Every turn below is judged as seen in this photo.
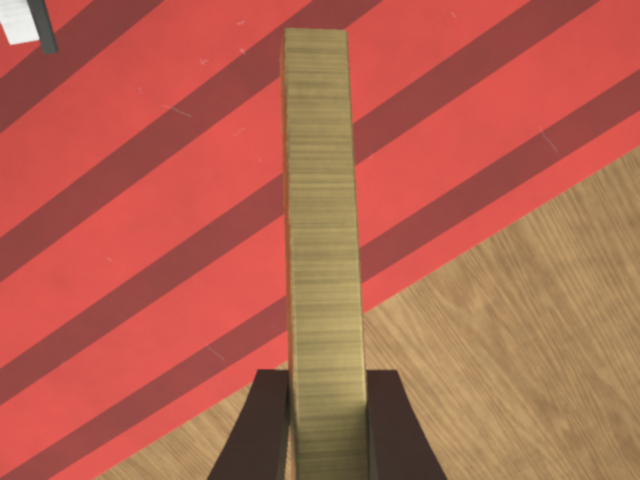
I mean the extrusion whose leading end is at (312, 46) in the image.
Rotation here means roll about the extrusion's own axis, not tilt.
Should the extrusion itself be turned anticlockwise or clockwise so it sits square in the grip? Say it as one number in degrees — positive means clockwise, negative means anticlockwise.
-8
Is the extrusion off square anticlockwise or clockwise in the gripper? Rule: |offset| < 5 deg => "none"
Clockwise
